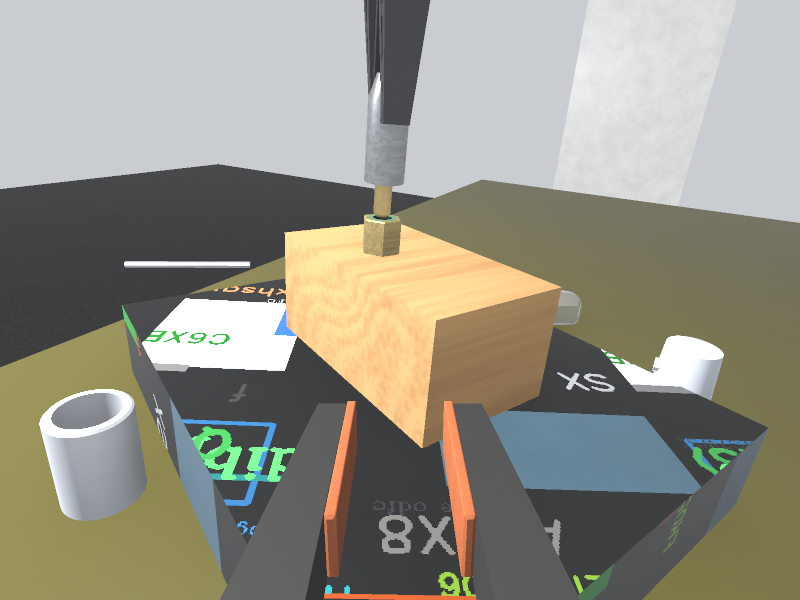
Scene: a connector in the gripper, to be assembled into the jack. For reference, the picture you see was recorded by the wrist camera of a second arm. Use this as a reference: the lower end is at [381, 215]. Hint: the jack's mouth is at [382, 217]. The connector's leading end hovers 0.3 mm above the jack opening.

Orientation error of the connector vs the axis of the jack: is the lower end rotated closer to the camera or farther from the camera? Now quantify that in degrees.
Farther, 3.6 degrees
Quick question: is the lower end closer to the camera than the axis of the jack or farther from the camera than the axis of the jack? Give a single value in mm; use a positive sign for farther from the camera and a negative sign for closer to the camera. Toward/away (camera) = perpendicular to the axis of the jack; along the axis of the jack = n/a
+1.6
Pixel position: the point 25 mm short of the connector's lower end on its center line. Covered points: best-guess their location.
[387, 134]
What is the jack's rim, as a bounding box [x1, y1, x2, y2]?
[373, 215, 392, 220]
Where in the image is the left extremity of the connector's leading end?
[375, 215]
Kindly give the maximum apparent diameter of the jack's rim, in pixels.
19 px
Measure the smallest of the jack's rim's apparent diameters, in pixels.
4 px
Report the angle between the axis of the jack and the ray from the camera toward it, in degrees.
76.9 degrees
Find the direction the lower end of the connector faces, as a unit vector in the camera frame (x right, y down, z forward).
[-0.08, 0.89, 0.44]
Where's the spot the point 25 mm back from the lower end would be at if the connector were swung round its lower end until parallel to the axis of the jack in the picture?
[386, 134]
